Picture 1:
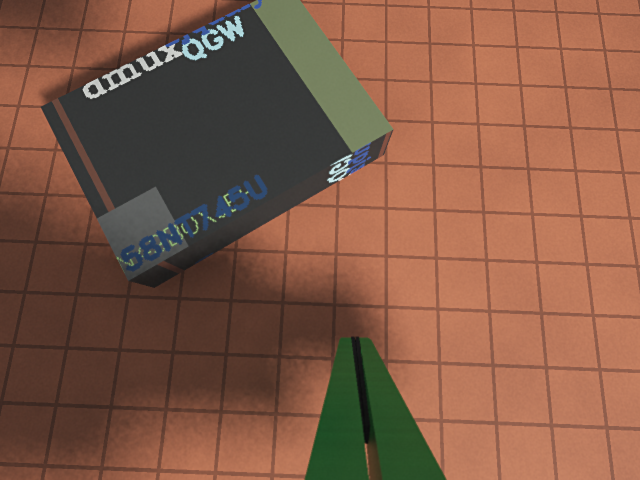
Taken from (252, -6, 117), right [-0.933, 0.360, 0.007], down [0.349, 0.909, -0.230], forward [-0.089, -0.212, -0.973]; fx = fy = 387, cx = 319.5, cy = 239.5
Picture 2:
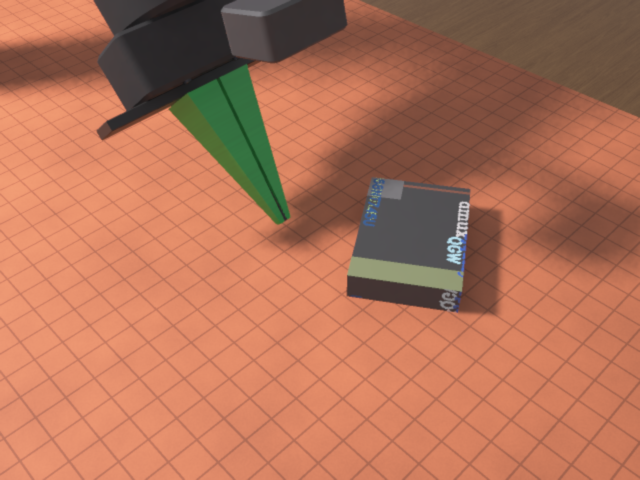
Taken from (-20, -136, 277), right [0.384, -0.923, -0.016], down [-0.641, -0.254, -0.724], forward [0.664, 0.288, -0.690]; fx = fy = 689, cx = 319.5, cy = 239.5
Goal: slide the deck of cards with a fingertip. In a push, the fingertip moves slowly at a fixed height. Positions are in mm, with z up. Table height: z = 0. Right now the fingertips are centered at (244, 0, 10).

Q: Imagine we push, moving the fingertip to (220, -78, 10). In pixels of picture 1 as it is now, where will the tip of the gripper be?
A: (327, 75)

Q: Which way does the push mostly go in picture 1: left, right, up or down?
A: up

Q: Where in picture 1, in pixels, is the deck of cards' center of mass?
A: (223, 132)

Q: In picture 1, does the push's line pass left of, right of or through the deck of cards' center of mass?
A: Right of it

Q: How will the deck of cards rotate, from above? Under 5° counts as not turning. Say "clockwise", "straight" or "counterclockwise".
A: counterclockwise

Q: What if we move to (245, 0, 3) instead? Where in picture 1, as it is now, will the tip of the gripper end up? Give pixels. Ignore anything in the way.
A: (345, 345)

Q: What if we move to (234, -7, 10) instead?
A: (376, 305)
